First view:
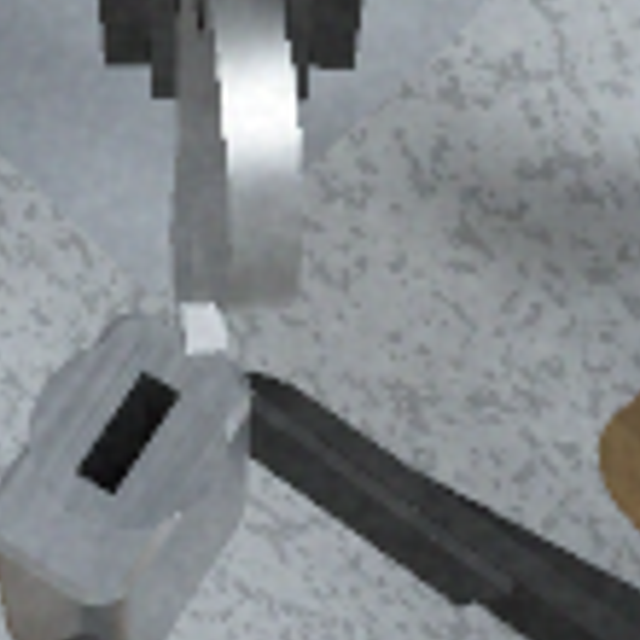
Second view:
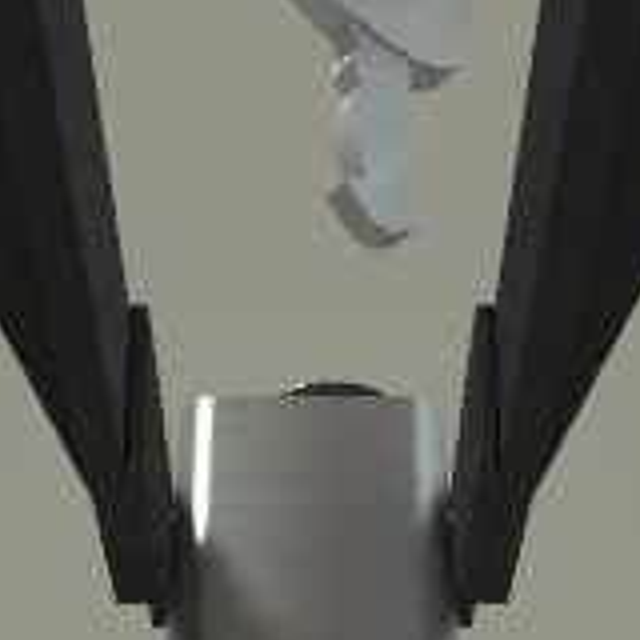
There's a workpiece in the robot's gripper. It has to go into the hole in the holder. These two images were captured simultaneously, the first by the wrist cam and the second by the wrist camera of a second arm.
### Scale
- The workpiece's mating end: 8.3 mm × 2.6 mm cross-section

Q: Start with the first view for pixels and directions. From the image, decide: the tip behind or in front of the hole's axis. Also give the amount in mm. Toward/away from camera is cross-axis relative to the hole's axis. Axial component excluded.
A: 0.9 mm behind
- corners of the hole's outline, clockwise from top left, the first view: [143, 370], [181, 393], [113, 496], [74, 472]
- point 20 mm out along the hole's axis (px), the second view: [330, 288]
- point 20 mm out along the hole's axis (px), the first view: [121, 337]
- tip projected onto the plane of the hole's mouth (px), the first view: [196, 417]
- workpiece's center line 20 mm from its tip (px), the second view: [368, 91]
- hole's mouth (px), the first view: [128, 432]
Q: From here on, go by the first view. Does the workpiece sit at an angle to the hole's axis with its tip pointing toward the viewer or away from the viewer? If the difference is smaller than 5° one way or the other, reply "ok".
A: ok
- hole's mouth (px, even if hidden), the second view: [331, 448]
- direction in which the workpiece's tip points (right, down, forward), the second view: [0.00, 0.79, -0.62]
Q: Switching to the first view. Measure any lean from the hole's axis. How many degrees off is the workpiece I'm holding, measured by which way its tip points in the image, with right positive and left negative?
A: -2°
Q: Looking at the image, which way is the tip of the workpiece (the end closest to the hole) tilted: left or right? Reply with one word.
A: left
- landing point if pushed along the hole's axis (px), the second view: [377, 416]
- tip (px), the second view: [371, 235]
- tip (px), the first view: [196, 306]
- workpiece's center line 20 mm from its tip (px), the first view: [209, 195]
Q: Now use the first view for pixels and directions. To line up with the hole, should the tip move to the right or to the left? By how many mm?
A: 4.9 mm left
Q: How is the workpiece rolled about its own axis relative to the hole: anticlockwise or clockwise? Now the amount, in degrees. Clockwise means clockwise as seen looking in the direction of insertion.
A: 41° anticlockwise
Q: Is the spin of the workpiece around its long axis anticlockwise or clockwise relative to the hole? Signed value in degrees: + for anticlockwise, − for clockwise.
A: 41
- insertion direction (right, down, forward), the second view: [0.00, 0.76, -0.65]
